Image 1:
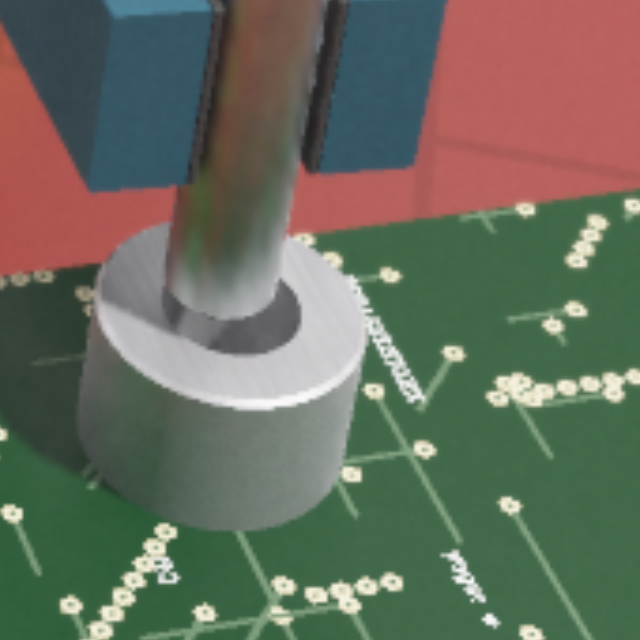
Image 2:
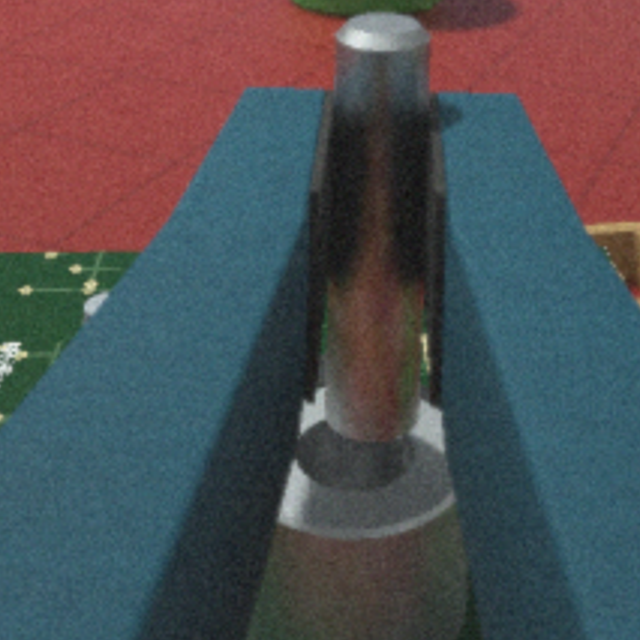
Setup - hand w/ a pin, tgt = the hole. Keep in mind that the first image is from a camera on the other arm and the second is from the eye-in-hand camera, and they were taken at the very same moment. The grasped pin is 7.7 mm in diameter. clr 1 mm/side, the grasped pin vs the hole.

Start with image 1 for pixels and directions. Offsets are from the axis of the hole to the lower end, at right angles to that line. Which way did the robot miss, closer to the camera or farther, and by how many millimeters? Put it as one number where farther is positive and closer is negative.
-0.9 mm
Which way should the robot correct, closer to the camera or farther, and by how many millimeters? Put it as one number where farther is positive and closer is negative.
+0.9 mm
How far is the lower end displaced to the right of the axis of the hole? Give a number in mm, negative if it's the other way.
-1.1
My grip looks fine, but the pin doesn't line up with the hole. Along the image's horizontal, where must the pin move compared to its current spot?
To the right of it.
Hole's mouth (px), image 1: (231, 305)
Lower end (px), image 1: (217, 289)
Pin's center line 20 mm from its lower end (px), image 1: (257, 57)
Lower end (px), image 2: (371, 423)
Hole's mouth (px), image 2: (354, 450)
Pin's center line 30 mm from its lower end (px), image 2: (382, 53)
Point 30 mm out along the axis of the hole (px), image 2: (364, 79)
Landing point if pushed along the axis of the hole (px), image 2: (371, 447)
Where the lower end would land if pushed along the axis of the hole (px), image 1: (214, 311)
